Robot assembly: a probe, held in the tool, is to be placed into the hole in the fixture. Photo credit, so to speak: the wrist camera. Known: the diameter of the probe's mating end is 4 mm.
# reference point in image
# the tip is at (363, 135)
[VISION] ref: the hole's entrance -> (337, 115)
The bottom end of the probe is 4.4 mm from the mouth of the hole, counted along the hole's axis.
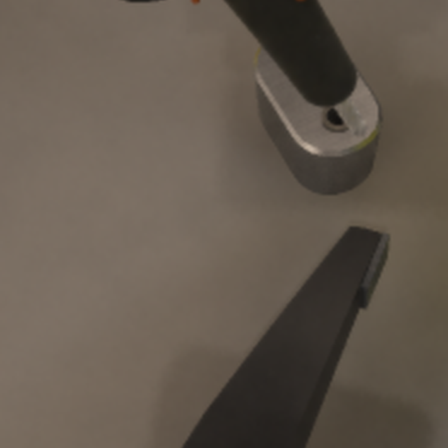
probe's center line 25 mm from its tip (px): (341, 101)
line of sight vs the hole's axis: 27°
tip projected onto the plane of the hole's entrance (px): (362, 142)
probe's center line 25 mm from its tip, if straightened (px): (370, 87)
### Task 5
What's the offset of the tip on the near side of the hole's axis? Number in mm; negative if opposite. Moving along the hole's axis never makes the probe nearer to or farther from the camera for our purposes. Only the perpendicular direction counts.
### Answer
6.9
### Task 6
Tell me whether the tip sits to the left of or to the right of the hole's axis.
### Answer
right
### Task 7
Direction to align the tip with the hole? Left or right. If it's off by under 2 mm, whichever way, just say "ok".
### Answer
left
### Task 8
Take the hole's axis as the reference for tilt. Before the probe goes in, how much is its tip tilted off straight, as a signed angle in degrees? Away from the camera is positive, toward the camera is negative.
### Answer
+9°
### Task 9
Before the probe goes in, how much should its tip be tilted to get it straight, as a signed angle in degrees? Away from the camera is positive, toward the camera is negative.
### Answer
-9°
